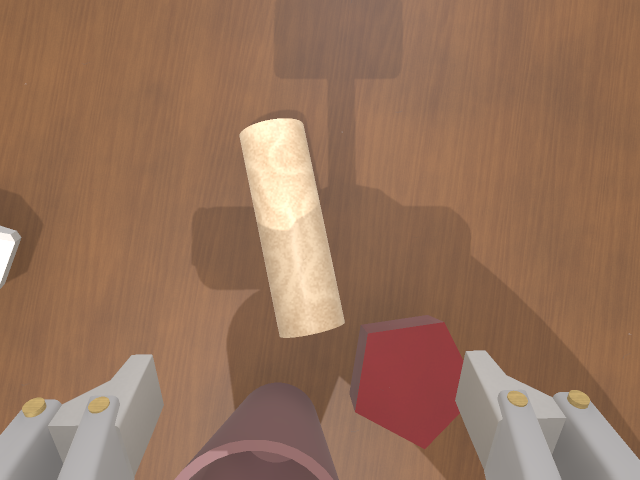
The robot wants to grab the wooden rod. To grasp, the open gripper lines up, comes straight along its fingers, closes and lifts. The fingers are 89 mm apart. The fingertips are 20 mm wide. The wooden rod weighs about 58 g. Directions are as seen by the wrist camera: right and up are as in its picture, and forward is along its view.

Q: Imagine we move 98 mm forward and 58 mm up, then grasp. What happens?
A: It's held firmly, and lifts cleanly.
